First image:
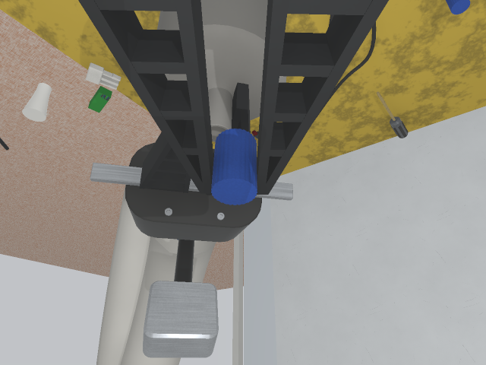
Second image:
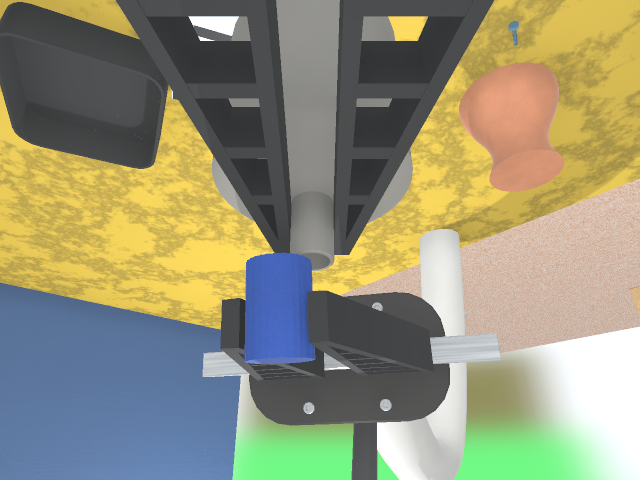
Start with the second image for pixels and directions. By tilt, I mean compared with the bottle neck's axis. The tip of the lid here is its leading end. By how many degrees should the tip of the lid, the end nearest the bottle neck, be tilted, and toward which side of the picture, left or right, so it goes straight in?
3° to the right
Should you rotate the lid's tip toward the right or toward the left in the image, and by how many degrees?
Toward the right, 3°
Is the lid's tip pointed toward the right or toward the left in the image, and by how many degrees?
Toward the left, 3°
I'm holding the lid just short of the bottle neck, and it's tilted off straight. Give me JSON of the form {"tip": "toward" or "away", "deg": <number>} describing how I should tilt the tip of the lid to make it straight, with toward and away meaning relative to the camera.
{"tip": "away", "deg": 10}
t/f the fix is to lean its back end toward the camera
true
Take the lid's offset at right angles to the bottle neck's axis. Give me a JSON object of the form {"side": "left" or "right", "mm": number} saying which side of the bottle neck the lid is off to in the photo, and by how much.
{"side": "left", "mm": 8.3}
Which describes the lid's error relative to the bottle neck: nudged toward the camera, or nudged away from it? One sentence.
It's nudged toward the camera.
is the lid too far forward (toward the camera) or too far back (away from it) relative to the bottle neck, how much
too far forward, 1.9 mm
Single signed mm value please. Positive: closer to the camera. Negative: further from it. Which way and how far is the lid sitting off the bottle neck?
1.9
